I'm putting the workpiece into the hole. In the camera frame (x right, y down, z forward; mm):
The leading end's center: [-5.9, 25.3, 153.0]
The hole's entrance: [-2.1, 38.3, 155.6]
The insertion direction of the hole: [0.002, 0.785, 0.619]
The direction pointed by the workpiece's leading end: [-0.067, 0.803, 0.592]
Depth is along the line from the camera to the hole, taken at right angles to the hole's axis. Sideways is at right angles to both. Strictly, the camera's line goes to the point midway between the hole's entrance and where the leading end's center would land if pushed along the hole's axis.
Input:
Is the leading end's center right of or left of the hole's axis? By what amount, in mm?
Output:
Left, 4 mm
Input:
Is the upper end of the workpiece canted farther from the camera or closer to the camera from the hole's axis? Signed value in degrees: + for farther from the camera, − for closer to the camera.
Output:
2
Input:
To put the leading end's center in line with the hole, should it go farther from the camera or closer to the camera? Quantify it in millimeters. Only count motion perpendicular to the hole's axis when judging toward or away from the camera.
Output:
Closer, 6 mm
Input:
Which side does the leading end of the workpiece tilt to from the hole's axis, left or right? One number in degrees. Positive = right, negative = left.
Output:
-4
